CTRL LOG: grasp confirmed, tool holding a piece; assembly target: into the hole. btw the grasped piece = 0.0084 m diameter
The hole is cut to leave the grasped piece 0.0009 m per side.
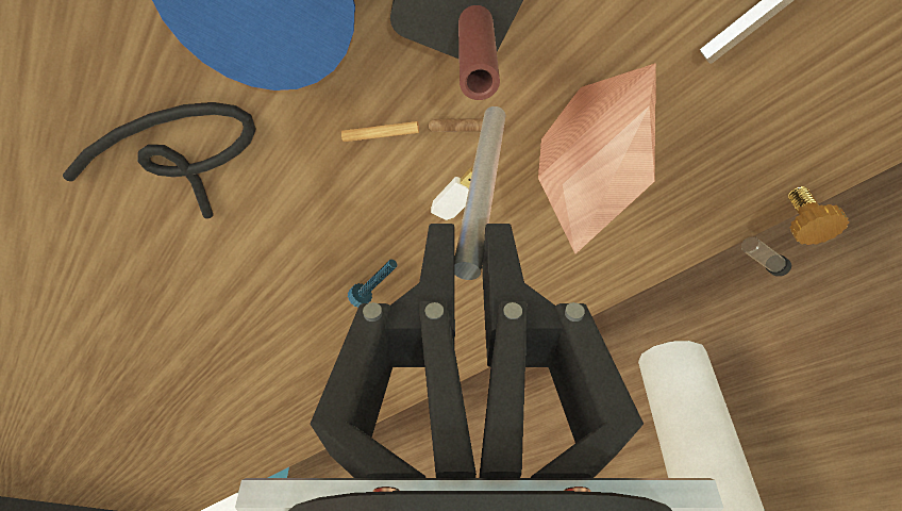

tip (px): (494, 115)
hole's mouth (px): (479, 82)
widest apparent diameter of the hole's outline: 26 px
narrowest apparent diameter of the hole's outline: 23 px
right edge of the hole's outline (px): (492, 81)
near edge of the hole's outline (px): (478, 70)
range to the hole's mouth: 20.1 cm
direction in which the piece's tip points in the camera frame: [0.16, -0.76, 0.62]
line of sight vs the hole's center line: 32°
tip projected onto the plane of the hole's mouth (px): (493, 99)
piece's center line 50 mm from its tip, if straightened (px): (503, 207)

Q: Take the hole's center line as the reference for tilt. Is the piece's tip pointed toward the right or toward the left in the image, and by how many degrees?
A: Toward the right, 9°

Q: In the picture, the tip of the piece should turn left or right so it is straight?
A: left

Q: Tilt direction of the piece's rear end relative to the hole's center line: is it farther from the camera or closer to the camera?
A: closer

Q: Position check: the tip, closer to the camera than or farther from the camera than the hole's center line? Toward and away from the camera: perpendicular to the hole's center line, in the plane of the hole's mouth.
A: farther
